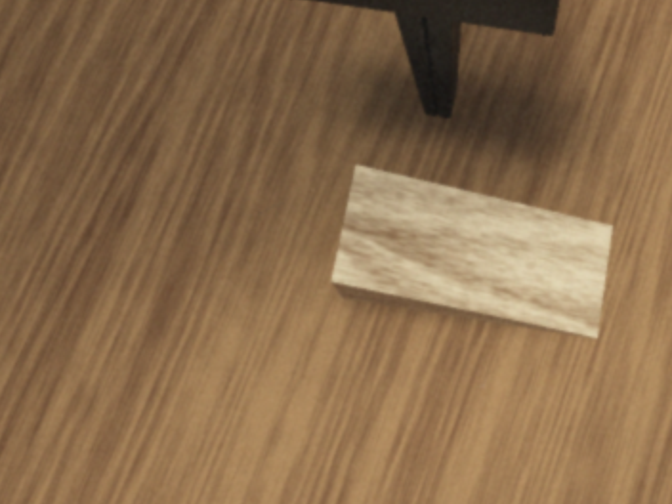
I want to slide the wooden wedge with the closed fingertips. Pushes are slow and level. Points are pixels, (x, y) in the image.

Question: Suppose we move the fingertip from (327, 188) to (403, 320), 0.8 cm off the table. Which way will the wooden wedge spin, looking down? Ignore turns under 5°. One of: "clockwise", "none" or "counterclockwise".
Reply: counterclockwise
